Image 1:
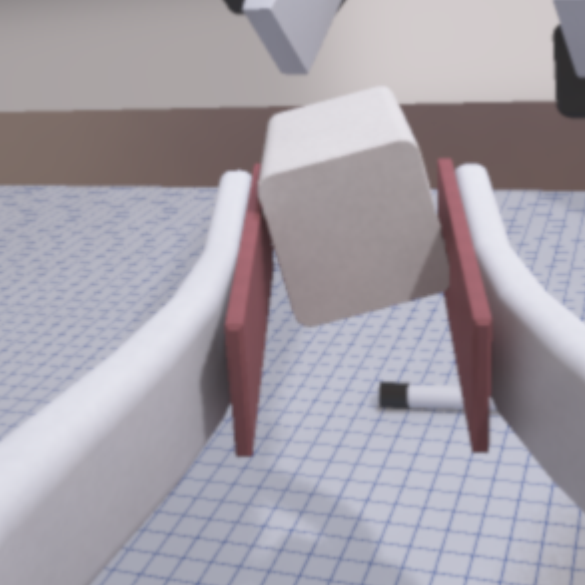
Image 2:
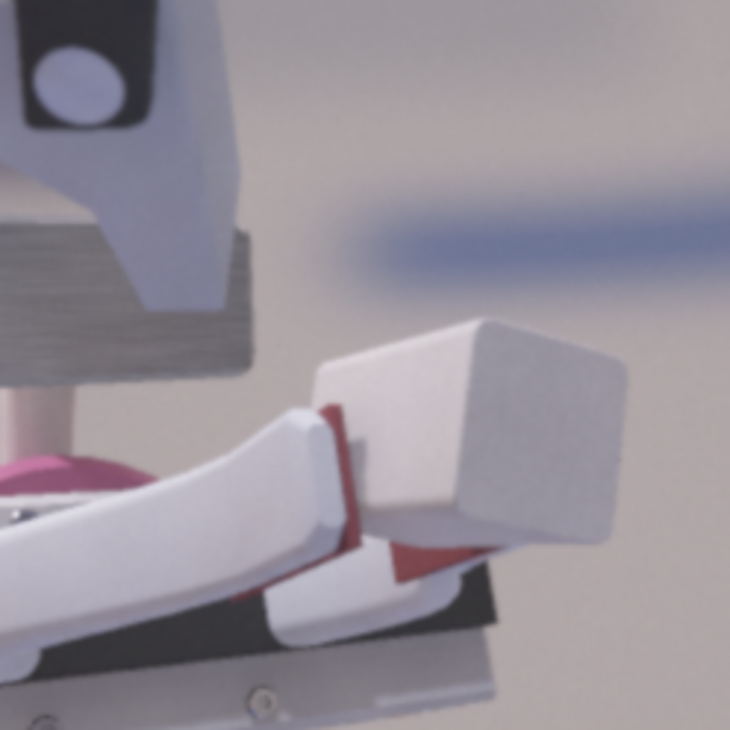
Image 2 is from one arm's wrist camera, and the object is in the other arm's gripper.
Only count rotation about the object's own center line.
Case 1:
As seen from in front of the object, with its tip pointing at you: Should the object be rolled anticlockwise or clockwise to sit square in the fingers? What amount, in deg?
Anticlockwise, 13°
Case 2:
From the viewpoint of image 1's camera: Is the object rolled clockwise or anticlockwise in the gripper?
Anticlockwise
